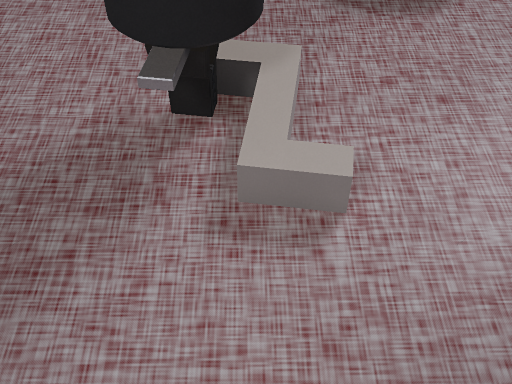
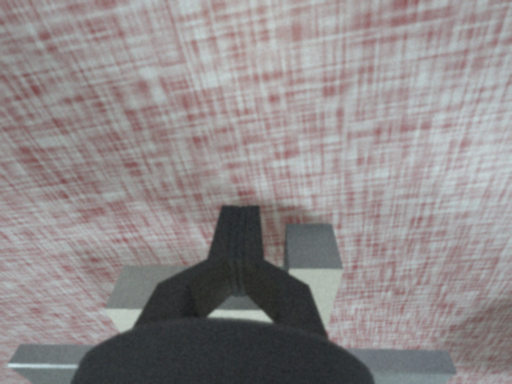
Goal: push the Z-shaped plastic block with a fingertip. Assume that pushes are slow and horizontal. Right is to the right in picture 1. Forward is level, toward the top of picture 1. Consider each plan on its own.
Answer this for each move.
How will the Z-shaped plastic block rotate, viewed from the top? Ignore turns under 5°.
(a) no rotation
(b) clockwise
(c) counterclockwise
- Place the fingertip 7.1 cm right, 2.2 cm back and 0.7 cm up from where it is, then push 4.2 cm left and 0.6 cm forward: a
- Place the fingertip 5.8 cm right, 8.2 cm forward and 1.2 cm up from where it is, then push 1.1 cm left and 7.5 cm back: a
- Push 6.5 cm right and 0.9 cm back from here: b
